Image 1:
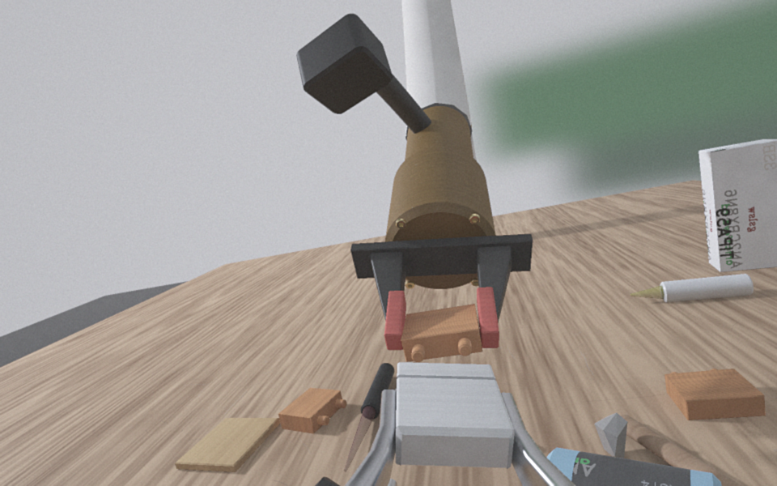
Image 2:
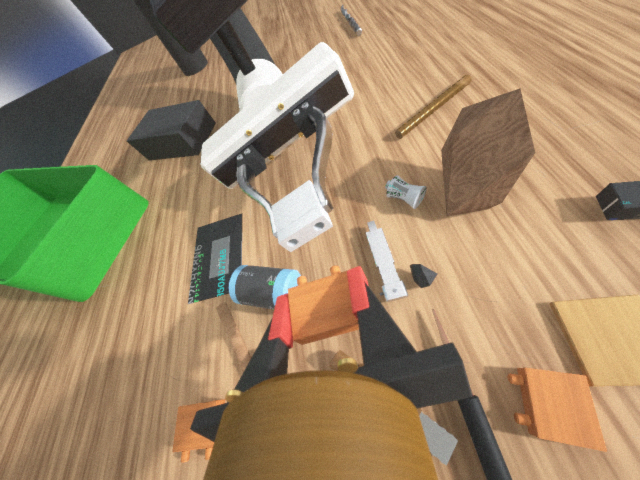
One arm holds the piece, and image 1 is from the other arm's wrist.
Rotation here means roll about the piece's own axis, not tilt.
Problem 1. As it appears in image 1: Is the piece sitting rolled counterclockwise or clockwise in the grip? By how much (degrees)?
7° counterclockwise
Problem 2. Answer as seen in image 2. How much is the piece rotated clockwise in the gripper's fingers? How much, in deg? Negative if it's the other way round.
+7
